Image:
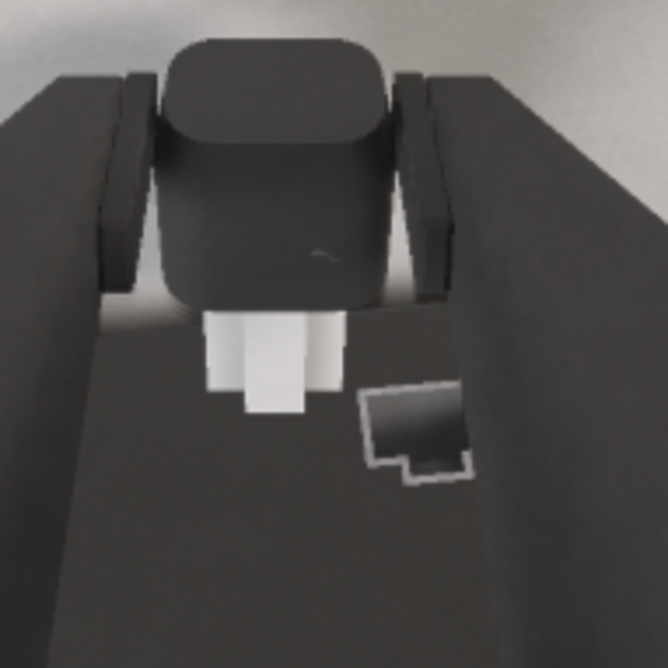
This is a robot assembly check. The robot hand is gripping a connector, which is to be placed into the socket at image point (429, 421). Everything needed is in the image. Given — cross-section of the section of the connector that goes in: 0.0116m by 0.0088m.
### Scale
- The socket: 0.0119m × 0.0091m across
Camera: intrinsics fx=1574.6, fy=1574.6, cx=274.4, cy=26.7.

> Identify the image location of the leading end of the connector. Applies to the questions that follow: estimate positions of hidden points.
[274, 359]
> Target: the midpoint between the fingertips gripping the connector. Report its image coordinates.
[274, 101]
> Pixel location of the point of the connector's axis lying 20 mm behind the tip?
[274, 216]
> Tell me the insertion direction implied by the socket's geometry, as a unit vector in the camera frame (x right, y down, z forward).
[0.06, 0.67, 0.74]
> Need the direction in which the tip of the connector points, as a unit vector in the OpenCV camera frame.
[0.00, 0.72, 0.69]
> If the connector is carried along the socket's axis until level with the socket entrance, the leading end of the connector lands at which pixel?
[286, 455]
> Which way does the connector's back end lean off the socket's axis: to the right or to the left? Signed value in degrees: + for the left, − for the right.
-4
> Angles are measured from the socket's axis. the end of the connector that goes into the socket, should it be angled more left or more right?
right
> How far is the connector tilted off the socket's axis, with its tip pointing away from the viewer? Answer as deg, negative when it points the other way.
-4
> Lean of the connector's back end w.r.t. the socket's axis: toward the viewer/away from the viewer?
away
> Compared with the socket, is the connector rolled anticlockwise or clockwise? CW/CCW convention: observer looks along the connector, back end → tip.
clockwise
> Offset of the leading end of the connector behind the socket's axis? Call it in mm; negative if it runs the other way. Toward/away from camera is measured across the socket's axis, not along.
-3.0
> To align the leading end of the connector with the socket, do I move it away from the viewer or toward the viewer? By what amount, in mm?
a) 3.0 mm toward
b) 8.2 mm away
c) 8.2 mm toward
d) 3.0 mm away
d
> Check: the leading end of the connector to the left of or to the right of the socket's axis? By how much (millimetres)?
14.2 mm left
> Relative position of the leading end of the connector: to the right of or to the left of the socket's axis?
left
